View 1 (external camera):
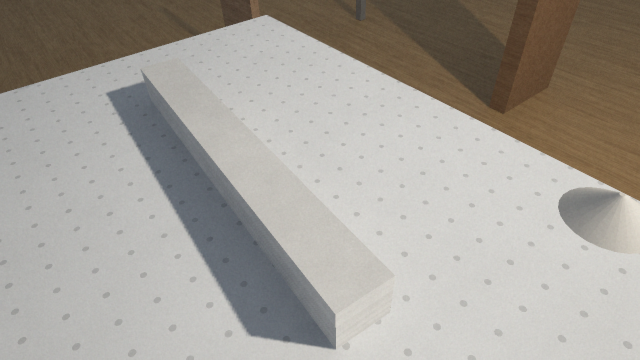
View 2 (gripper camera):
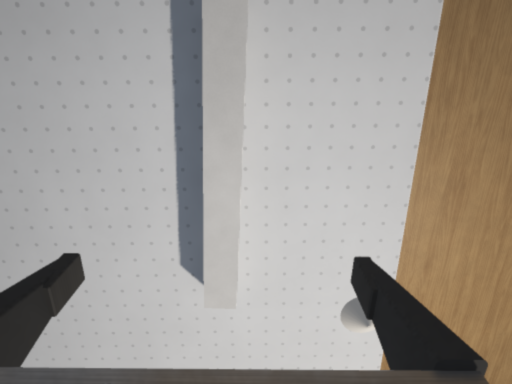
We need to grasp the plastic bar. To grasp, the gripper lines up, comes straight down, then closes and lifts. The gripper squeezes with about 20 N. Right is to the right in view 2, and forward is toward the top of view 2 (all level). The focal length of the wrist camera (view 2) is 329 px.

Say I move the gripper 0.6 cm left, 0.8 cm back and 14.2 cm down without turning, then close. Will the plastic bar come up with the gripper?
Yes
